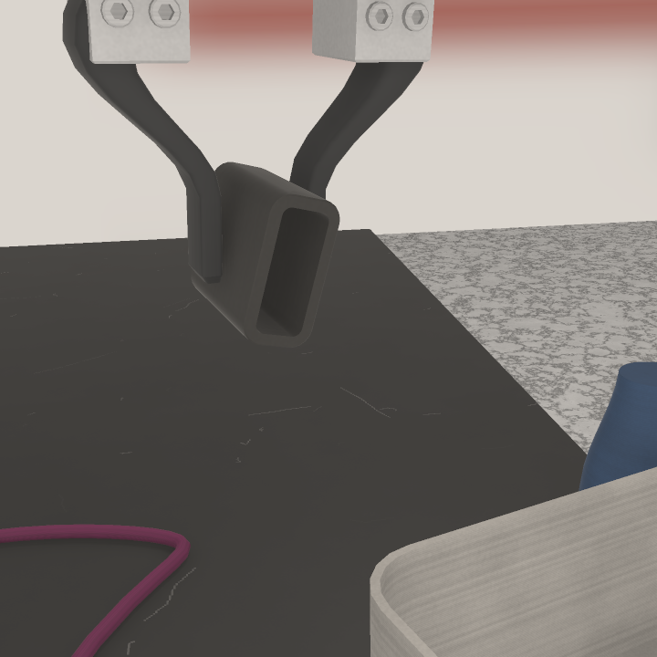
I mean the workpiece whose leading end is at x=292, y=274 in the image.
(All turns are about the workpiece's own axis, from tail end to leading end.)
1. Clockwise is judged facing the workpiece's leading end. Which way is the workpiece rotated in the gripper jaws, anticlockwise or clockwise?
clockwise

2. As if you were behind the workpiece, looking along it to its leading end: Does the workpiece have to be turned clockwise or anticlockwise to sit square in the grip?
clockwise

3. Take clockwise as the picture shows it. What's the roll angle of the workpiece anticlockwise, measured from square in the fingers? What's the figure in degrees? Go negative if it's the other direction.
-14

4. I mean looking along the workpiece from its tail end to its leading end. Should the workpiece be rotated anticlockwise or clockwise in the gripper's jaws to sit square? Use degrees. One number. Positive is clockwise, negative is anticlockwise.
+14

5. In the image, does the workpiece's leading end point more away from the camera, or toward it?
toward
